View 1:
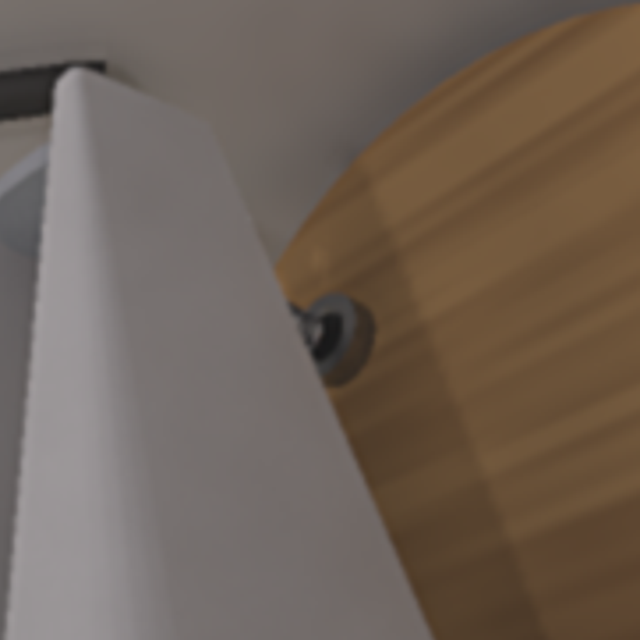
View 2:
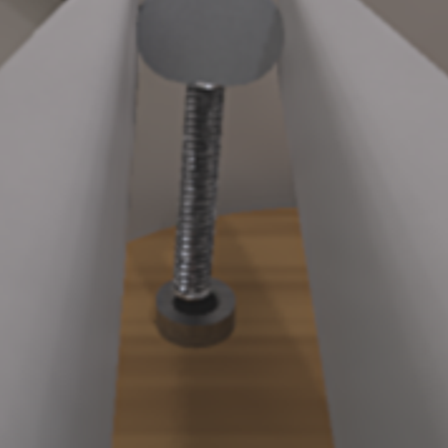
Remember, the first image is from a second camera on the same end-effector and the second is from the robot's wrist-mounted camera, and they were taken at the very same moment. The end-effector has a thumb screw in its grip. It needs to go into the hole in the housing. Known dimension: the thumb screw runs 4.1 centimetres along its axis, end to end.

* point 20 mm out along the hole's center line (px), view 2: [195, 156]
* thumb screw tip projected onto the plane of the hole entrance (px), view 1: [319, 342]
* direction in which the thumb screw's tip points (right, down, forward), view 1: [0.76, 0.44, 0.48]
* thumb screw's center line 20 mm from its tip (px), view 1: [174, 261]
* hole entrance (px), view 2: [195, 299]
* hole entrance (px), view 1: [322, 335]
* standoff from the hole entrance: 2 mm
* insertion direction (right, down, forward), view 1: [0.80, 0.41, 0.44]

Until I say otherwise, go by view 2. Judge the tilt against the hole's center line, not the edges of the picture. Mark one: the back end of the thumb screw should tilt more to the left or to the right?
left
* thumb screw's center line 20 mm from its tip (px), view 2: [201, 143]
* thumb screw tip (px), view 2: [191, 288]
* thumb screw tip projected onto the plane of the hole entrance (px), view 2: [191, 303]
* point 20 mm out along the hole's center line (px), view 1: [185, 267]
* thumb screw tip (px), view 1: [306, 336]
